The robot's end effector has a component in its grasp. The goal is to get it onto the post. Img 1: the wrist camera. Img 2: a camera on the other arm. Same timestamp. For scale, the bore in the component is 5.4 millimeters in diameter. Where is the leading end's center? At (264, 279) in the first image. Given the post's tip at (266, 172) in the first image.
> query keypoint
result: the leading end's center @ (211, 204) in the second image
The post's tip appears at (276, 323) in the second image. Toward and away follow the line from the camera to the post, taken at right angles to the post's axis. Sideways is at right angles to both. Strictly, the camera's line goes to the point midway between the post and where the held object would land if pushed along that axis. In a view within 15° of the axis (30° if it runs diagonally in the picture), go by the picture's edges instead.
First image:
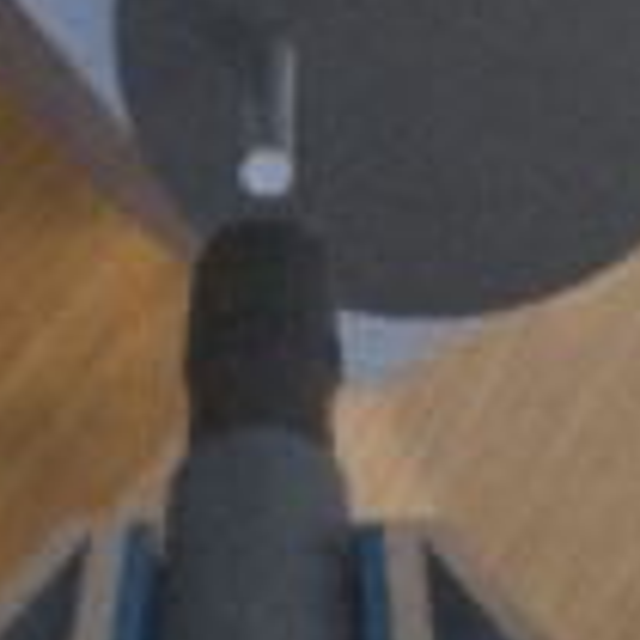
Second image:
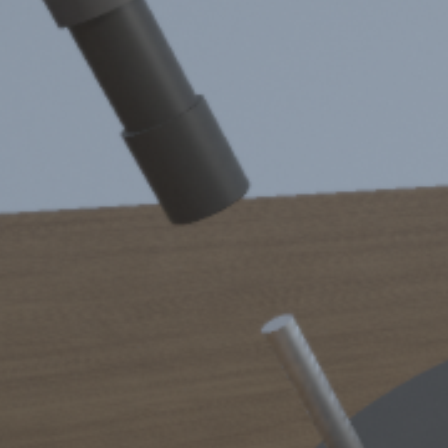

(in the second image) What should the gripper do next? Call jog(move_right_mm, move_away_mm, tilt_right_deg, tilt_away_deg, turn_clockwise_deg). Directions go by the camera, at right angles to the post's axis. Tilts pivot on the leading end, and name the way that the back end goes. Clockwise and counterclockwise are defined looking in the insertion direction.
jog(0.0, 0.0, 0, 0, 0)
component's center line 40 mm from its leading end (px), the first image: (256, 597)
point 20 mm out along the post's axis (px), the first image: (264, 278)
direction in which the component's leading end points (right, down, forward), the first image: [0.00, -0.33, 0.94]
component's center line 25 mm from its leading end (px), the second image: (121, 41)
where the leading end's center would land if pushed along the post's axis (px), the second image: (276, 323)
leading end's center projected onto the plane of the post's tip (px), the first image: (266, 172)
